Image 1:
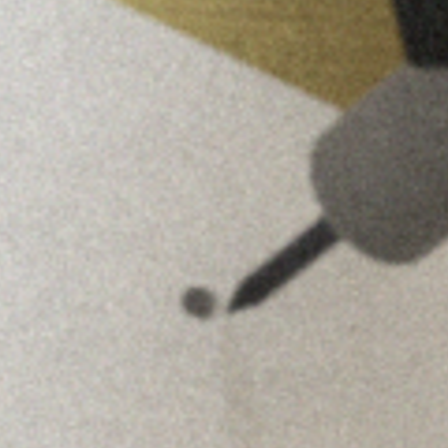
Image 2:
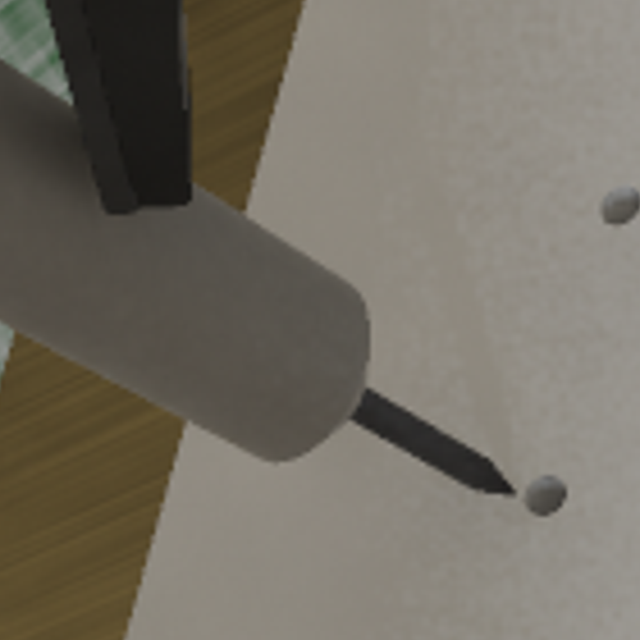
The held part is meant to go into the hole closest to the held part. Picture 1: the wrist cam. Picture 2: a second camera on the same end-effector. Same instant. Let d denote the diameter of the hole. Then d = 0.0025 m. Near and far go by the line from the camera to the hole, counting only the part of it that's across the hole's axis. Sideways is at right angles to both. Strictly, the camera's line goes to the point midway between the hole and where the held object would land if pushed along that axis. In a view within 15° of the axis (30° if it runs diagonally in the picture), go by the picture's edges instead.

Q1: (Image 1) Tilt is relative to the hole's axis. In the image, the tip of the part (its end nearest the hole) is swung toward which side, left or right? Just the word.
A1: left

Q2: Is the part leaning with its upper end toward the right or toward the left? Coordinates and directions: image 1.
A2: Its upper end is leaning toward the right.

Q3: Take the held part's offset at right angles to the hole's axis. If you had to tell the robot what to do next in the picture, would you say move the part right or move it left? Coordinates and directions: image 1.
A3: I'd say move it left.

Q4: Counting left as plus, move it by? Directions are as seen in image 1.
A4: 1.8 mm

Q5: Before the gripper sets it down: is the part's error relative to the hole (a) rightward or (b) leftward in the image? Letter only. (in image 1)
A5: a
